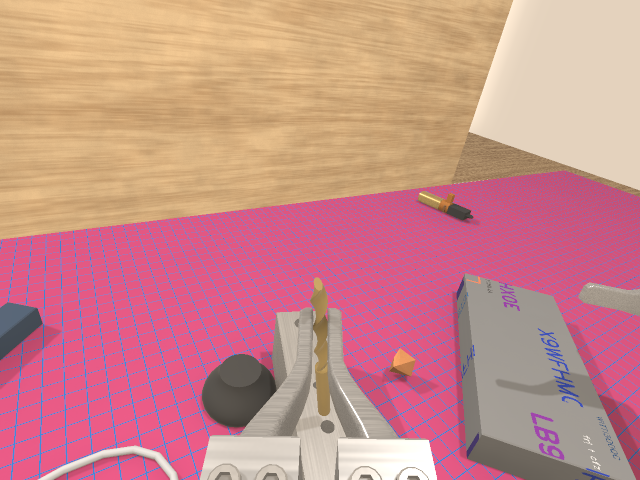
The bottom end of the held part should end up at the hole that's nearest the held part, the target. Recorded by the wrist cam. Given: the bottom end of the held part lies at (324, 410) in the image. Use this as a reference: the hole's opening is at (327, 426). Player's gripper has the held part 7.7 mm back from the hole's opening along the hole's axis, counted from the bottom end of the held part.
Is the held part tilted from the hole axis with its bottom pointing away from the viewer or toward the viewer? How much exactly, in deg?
Away, 12°
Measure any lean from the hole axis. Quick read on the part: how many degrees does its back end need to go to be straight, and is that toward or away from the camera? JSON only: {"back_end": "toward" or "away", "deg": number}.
{"back_end": "away", "deg": 12}
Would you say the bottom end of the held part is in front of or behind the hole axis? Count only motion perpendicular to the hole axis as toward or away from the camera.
Behind
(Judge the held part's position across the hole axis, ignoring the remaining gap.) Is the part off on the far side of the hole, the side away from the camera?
Yes
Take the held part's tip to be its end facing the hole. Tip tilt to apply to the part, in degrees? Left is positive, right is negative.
+7°
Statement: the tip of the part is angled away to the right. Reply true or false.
true
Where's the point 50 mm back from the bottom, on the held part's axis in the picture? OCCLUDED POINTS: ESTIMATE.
(320, 335)
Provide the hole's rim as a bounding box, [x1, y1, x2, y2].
[320, 420, 334, 433]
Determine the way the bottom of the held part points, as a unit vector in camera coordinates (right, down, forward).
[0.03, 0.75, 0.67]
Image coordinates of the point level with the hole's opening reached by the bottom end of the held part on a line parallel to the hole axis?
(321, 422)
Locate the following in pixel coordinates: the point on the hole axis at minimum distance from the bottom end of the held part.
(330, 414)
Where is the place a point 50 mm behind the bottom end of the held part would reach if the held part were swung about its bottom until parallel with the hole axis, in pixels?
(345, 314)
